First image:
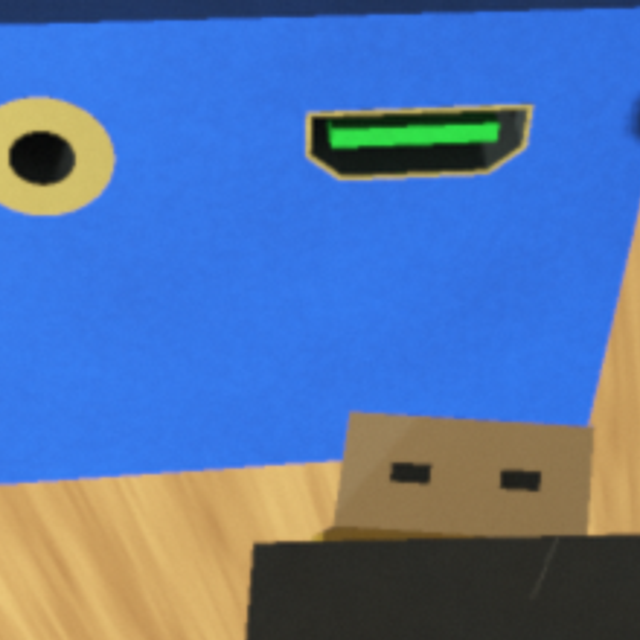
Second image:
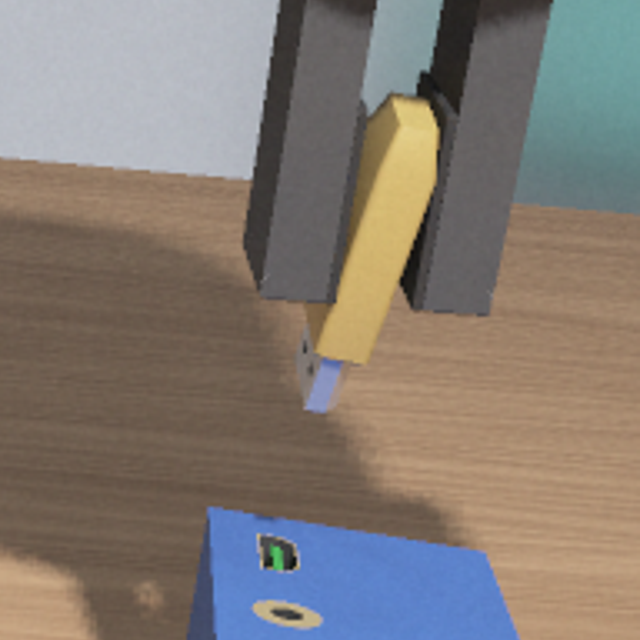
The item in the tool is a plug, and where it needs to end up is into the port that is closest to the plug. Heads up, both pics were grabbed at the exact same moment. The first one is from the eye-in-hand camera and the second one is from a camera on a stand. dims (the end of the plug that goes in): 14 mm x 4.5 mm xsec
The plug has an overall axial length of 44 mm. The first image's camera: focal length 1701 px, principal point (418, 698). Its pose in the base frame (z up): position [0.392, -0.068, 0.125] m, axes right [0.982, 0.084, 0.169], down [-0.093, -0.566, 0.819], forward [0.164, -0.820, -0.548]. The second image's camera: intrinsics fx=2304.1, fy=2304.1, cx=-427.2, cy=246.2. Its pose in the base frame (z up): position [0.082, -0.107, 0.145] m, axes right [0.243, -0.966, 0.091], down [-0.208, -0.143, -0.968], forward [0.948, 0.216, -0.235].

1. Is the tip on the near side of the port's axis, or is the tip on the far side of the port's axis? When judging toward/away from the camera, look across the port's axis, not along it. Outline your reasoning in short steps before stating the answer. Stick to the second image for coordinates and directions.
The second image: tip at (314, 387), port at (278, 553)
The first image: tip at (471, 439), port at (417, 143)
Let g be the gap along the axis, d the offset away from the second image's camera, and s the offset to the right in the second image
s ≈ 1.0 mm
In the second image it looks 24.1 mm out along the axis: 0.95 g + 0.32 d = 24.1
In the first image it looks -1.4 mm across the axis (right is positive): 0.92 d - 0.39 s = -1.4
Solving: g = 25.7 mm, d = -1.1 mm
So: near side

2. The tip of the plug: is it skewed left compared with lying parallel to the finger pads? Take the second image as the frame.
yes

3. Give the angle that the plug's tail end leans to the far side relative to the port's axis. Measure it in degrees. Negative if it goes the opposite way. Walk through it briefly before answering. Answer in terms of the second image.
If it were straight, the plug would be seen about 75° from end-on
It's seen about 62° from end-on
Its tail end leans 75 - 62 = 13° to the near side, so its tip points to the far side
So: -13

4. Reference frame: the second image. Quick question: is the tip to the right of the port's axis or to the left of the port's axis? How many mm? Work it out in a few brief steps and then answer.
Tip at (314, 387), port at (278, 553)
Gap along the axis ≈ 25.8 mm
Pushed straight in, it lands at (285, 557)
Its miss has a component of 7.4 px right
Scale that way ≈ 7.28 px/mm
Offset = 7.4 / 7.28 = 1.0 mm
So: right, 1.0 mm

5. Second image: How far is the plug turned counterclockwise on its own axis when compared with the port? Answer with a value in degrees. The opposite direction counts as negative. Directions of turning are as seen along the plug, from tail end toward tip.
6

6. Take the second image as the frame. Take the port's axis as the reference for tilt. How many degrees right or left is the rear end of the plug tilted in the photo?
8° right.

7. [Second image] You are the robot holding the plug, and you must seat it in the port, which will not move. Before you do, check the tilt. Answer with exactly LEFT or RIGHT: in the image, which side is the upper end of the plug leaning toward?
RIGHT
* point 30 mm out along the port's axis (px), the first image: (507, 482)
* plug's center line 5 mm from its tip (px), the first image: (464, 510)
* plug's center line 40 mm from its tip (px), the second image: (404, 138)
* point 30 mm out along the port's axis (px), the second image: (312, 355)
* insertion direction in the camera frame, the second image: [-0.09, 0.97, 0.24]
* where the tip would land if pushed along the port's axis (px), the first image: (399, 155)
